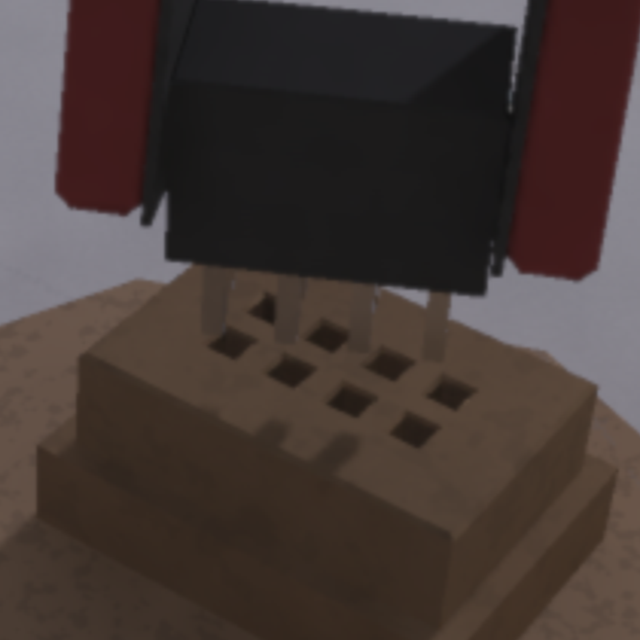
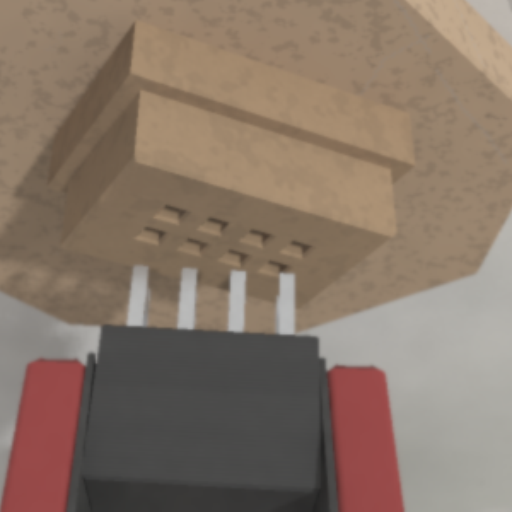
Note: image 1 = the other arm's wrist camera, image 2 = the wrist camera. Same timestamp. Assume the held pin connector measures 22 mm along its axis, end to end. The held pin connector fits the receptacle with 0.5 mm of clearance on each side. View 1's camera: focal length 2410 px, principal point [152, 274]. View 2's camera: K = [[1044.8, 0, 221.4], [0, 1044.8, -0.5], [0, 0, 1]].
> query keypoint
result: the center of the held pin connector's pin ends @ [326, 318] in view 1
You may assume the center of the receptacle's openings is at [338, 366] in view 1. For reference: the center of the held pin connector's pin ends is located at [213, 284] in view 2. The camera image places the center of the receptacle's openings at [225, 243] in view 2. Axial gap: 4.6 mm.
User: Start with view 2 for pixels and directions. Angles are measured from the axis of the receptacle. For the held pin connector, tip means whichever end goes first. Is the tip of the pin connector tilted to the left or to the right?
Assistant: The tip is tilted to the right.
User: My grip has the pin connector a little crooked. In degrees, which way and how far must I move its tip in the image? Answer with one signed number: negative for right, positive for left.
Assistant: 1.6°
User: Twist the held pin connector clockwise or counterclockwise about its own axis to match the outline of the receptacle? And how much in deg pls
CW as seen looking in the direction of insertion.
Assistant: clockwise, 26.0°
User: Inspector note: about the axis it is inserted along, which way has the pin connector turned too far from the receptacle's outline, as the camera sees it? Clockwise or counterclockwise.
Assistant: counterclockwise
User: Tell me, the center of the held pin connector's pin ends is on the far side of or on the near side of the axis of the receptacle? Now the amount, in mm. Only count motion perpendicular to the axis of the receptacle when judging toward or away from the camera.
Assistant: far side, 0.6 mm
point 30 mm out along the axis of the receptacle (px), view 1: [381, 1]
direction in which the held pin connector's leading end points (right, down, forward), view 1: [-0.01, 0.79, 0.61]
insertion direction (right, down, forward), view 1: [-0.04, 0.80, 0.60]
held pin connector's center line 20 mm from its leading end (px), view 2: [201, 481]
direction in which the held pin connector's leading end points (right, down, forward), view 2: [0.05, -0.75, 0.66]
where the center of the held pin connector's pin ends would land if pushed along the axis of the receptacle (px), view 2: [214, 245]
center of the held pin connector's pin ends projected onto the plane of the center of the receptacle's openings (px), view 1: [321, 369]
